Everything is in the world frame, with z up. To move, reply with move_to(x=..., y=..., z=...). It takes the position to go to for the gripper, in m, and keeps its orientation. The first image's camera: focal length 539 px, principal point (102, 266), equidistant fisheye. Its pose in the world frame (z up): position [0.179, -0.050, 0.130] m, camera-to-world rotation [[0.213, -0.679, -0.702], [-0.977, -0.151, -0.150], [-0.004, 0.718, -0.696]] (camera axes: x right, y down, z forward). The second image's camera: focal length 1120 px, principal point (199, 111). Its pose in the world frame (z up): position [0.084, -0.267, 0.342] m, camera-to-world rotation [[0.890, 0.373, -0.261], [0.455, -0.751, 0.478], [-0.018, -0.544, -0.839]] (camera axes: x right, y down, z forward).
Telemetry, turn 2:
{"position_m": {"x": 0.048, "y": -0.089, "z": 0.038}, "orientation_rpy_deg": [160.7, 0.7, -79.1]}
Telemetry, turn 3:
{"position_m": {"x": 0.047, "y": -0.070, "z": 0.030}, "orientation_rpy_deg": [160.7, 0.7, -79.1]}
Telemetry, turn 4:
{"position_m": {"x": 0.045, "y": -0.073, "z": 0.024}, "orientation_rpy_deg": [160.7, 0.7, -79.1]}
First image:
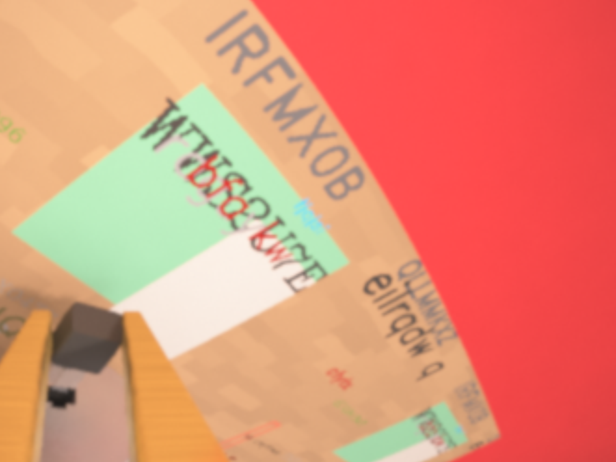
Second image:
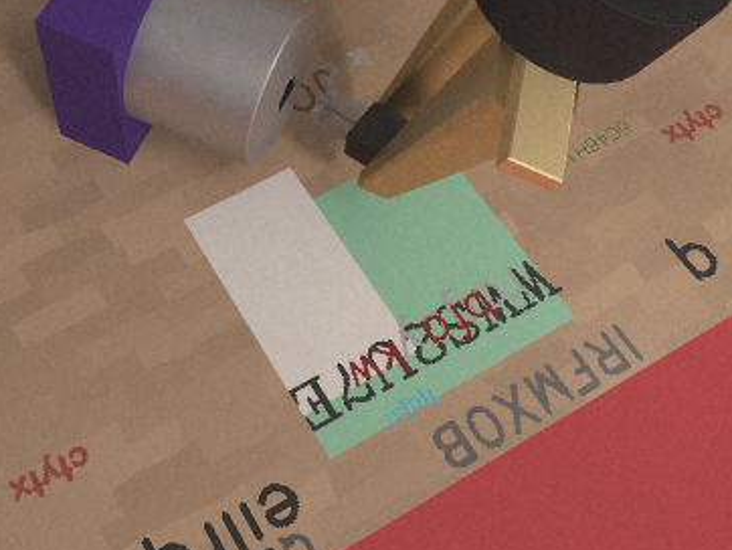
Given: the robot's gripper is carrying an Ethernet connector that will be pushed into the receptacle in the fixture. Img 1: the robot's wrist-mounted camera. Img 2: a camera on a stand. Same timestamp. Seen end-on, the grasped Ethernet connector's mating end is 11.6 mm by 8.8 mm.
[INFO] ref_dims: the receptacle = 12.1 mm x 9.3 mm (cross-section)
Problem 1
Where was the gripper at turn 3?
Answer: {"x": 0.047, "y": -0.070, "z": 0.030}
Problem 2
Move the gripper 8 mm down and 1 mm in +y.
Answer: move_to(x=0.045, y=-0.072, z=0.016)
